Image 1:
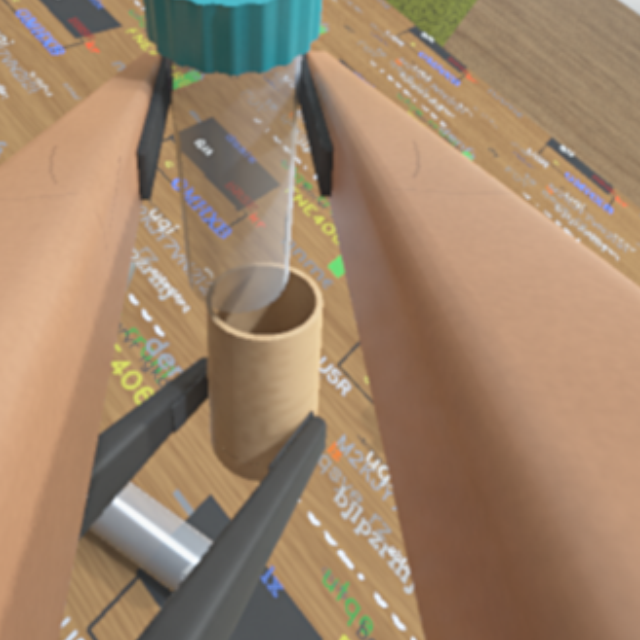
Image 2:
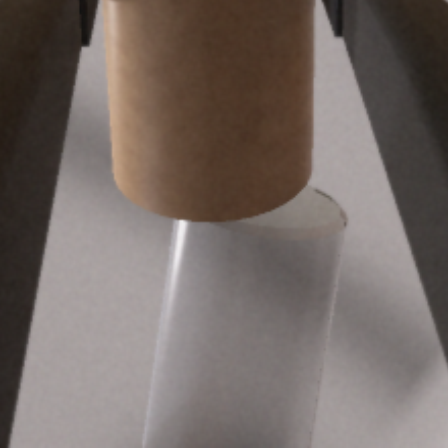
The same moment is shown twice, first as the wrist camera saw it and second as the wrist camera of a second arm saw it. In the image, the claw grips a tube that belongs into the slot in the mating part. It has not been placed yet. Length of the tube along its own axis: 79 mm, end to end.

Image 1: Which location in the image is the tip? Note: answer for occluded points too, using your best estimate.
(237, 271)
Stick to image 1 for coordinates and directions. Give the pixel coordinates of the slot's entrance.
(263, 298)
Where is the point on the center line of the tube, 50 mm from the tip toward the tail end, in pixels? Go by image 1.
(234, 101)
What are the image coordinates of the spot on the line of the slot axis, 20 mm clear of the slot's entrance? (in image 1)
(264, 222)
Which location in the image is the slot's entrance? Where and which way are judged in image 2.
(213, 163)
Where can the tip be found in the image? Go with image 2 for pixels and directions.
(263, 197)
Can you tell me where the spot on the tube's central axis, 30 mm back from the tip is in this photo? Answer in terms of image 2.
(231, 410)
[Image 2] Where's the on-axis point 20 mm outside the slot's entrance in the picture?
(216, 289)
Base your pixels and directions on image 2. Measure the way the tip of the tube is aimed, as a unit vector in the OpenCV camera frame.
[0.14, -0.98, -0.11]
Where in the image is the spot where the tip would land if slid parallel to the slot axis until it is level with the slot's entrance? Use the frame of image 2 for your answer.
(263, 164)
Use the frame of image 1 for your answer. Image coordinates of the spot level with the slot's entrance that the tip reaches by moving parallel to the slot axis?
(238, 289)
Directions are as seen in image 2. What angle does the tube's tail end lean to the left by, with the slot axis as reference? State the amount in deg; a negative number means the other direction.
9.0
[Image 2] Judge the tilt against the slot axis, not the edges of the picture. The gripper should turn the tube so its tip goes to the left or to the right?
So the tip goes to the left.
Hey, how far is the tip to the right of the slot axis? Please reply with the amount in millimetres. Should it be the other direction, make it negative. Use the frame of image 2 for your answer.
6.6
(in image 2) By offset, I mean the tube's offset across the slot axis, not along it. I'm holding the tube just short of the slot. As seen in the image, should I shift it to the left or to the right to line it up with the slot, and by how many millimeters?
To the left, 6.6 mm
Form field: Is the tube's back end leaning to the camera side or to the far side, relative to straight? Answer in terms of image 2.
The back end leans 14.1° to the camera side.
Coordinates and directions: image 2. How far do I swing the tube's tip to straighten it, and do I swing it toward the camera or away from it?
14.1°, toward the camera
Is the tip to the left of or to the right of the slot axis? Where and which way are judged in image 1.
left
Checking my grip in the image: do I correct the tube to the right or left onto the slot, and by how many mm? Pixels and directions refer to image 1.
Right, 5.8 mm
